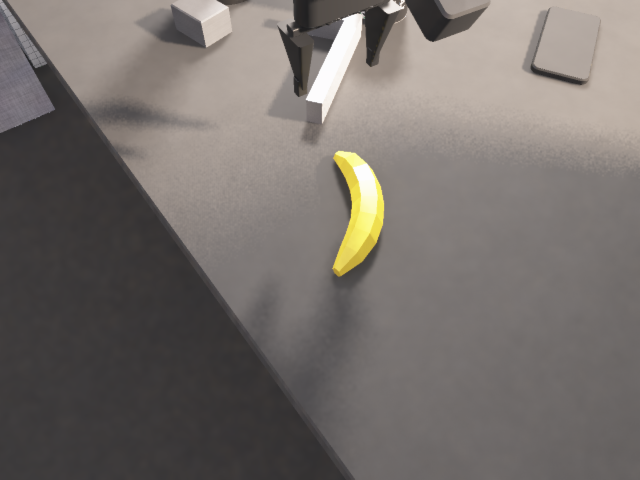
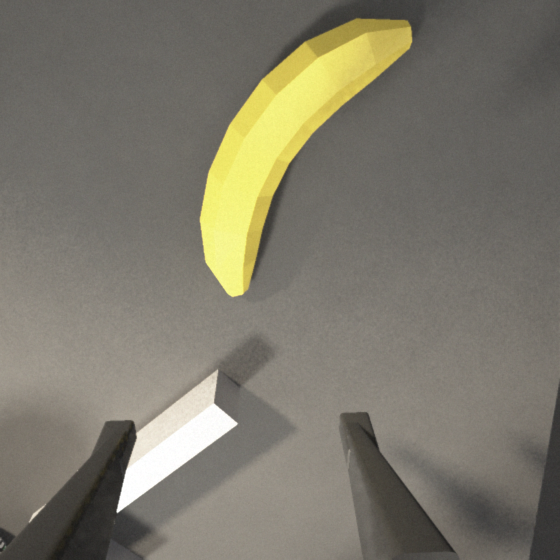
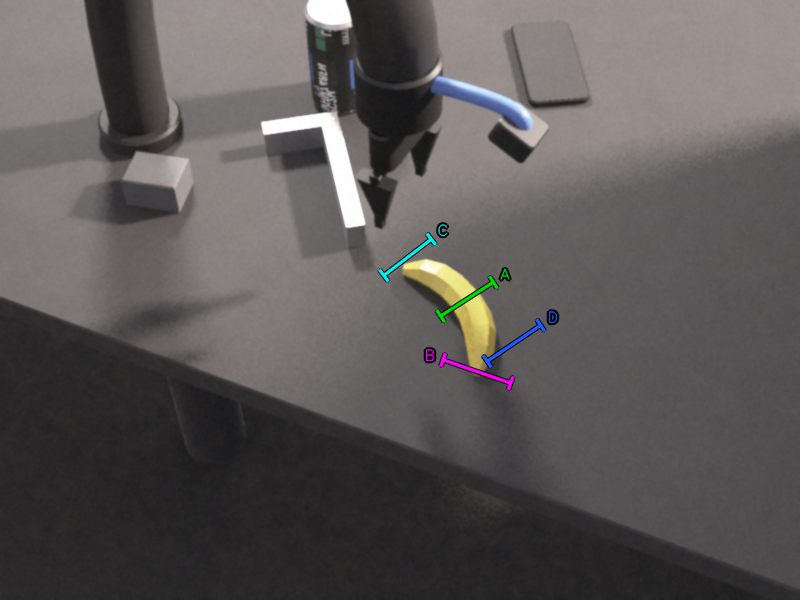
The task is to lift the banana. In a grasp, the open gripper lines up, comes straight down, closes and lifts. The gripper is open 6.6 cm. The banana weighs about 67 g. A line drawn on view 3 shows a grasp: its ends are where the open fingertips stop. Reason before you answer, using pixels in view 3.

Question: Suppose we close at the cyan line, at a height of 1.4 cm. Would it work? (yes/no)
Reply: Open fingertips: [383, 275] and [431, 239]
Way in: clear.
Between the pads: nothing. They close 0.5 cm short of it.
Answer: no
